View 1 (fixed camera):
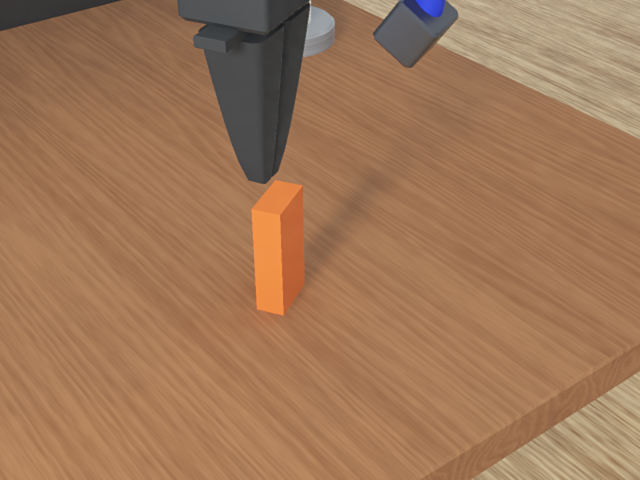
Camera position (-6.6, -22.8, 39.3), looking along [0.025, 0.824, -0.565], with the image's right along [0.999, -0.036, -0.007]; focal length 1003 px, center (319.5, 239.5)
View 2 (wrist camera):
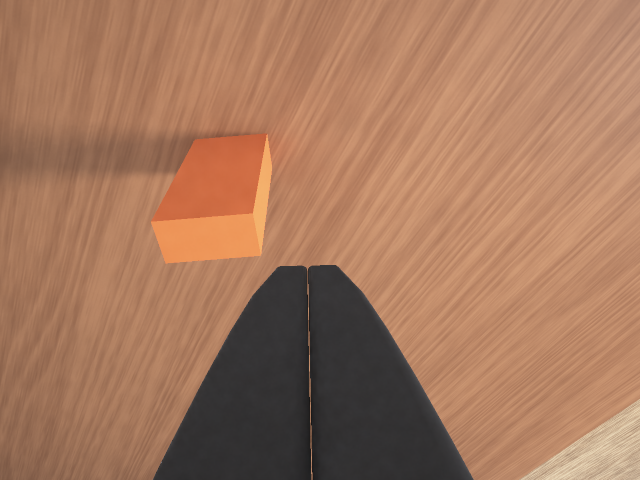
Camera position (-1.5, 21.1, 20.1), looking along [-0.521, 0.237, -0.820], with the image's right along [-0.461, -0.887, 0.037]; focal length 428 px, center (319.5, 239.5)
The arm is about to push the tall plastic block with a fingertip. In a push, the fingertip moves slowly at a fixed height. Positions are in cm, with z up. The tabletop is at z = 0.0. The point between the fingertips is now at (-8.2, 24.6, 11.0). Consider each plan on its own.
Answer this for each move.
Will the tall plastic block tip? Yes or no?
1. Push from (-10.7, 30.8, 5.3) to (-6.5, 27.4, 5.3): Yes
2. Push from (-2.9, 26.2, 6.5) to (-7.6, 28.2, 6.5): Yes
